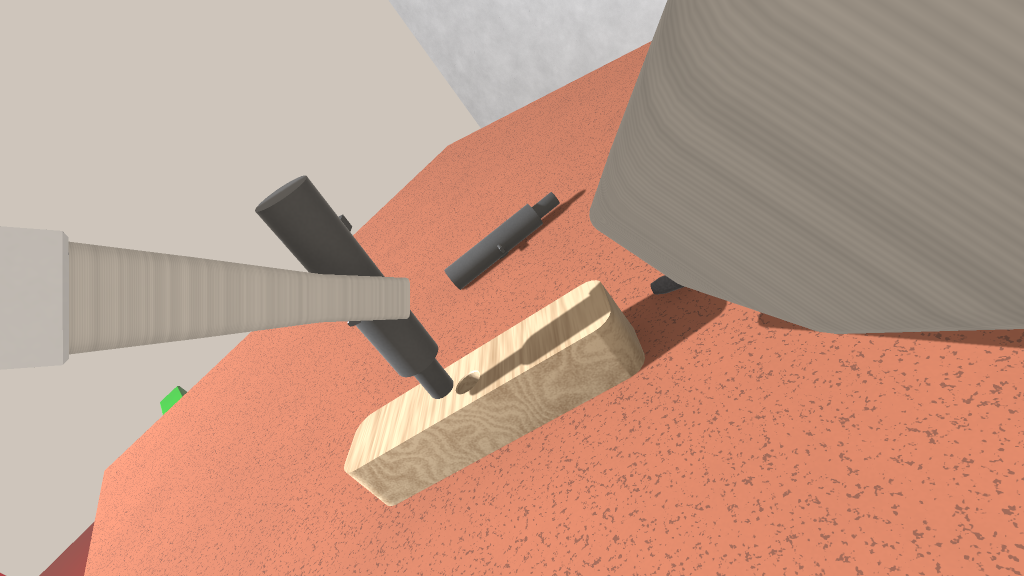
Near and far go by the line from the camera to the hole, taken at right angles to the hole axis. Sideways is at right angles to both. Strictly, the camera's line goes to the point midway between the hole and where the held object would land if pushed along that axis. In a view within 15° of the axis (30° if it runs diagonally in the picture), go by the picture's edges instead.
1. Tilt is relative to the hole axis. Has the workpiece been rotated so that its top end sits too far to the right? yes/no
yes

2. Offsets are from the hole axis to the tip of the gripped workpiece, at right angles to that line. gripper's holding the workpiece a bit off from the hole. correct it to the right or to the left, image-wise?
to the right

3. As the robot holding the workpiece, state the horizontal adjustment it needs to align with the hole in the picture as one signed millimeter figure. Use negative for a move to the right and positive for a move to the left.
-6.9 mm

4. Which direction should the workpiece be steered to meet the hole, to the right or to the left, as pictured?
It should be steered to the right.

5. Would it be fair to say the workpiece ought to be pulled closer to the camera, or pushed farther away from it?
pushed

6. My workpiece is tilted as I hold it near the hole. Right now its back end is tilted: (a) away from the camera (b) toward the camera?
b

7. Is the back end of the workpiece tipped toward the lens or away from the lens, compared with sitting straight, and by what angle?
Toward the lens, 9°
